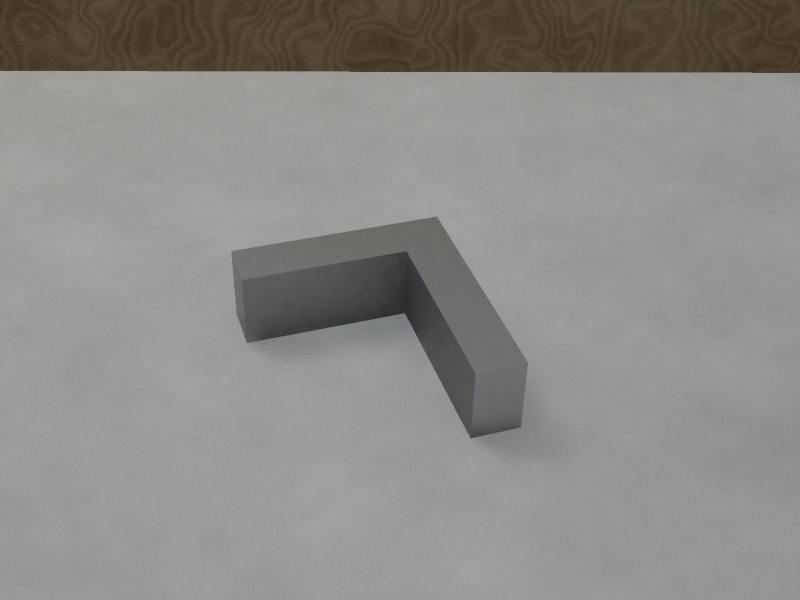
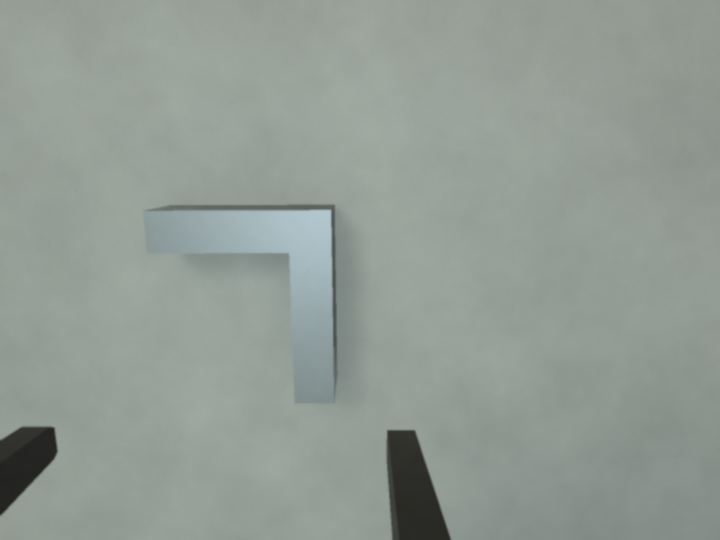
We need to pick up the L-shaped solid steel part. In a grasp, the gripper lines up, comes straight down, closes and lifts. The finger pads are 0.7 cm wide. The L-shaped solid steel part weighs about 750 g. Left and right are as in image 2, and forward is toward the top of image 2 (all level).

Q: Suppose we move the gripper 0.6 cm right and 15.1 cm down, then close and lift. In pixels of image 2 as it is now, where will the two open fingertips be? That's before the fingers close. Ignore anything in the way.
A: (251, 273) and (382, 274)

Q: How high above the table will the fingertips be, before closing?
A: 1.1 cm

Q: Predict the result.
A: It's held firmly, and lifts cleanly.
